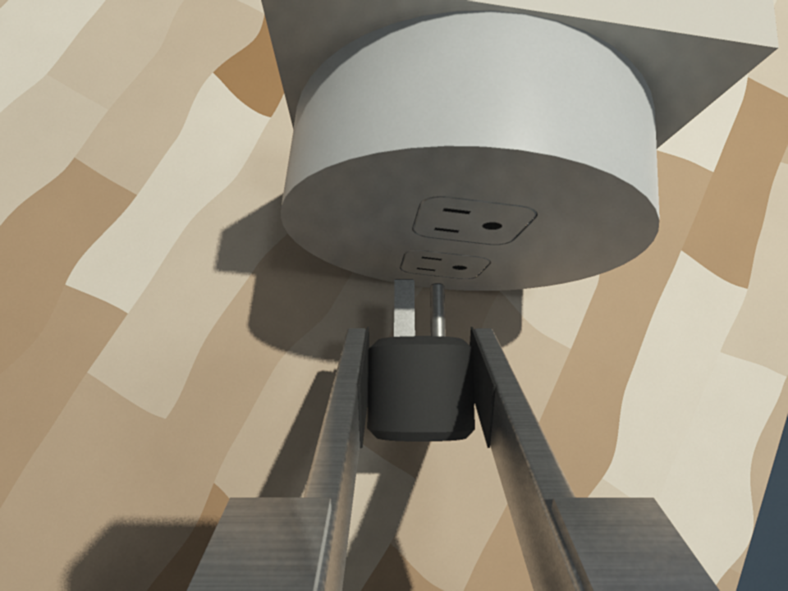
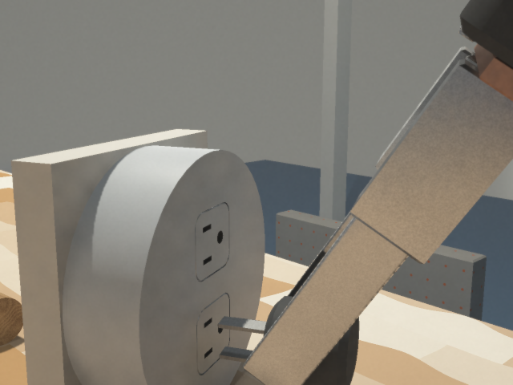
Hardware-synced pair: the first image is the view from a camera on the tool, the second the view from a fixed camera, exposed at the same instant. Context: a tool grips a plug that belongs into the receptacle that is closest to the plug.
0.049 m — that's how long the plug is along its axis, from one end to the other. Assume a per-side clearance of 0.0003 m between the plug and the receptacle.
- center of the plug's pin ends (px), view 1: (419, 284)
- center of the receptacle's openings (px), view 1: (443, 265)
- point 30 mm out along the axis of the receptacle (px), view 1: (437, 350)
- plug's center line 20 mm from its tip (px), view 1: (420, 344)
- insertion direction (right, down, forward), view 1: [0.09, -0.97, 0.21]
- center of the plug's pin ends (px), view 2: (226, 330)
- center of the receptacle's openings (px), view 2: (214, 332)
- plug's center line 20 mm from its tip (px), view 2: (276, 337)
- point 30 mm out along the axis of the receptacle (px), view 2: (284, 346)
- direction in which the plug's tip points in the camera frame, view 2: [-0.95, -0.06, 0.30]
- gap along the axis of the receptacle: 9.4 mm
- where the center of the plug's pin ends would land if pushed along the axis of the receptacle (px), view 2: (204, 326)
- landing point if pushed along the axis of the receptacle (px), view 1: (421, 257)

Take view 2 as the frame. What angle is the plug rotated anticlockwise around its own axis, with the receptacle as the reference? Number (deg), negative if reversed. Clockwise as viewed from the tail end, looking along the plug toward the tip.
+5

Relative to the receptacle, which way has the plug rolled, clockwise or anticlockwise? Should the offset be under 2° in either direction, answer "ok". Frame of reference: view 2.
anticlockwise

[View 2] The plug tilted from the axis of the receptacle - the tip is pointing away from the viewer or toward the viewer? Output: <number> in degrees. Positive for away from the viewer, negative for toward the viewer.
-5

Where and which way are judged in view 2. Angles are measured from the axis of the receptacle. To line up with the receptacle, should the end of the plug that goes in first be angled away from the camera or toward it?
away

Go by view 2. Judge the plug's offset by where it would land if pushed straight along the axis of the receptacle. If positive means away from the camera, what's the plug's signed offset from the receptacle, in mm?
-10.5 mm

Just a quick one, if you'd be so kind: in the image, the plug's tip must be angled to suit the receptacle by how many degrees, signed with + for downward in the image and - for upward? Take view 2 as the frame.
-2°
